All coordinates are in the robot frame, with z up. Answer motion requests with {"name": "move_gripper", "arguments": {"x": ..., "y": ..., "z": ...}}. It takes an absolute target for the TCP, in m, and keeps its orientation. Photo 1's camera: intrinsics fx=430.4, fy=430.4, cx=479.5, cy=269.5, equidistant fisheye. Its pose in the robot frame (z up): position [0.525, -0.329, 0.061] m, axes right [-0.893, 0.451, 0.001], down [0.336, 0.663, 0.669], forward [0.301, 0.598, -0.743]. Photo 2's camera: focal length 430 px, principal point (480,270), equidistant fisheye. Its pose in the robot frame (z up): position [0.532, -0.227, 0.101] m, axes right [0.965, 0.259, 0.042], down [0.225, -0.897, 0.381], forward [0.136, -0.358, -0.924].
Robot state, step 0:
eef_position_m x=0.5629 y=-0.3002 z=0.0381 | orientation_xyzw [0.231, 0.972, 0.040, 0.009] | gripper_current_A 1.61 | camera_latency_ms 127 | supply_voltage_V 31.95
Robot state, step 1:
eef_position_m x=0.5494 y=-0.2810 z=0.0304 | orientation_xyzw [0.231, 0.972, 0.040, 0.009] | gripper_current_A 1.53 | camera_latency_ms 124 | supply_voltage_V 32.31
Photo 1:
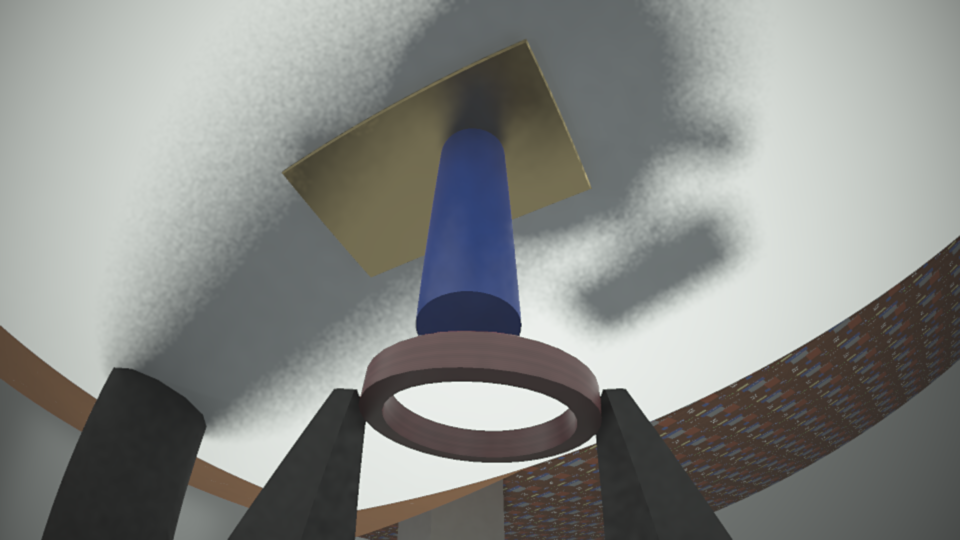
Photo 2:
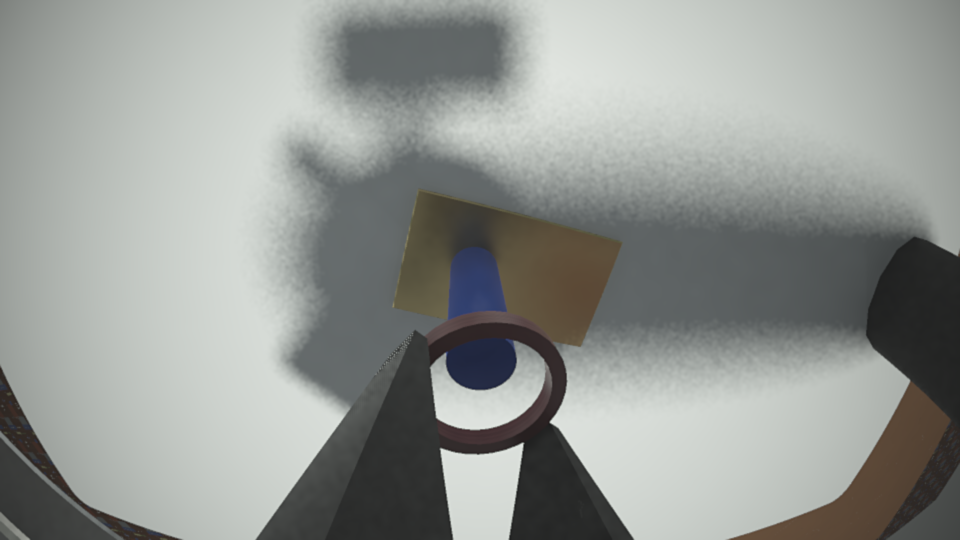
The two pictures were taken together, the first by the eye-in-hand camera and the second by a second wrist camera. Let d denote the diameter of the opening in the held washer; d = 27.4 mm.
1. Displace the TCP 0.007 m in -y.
{"name": "move_gripper", "arguments": {"x": 0.5494, "y": -0.2880, "z": 0.0304}}
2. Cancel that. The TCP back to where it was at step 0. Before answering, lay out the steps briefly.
Now at x=0.5494 y=-0.2810 z=0.0304
Move by x=0.0135 y=-0.0192 z=0.0077
x: 0.5494 + 0.0135 = 0.5629
y: -0.2810 - 0.0192 = -0.3002
z: 0.0304 + 0.0077 = 0.0381
Final answer: {"name": "move_gripper", "arguments": {"x": 0.5629, "y": -0.3002, "z": 0.0381}}
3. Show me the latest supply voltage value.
32.31 V
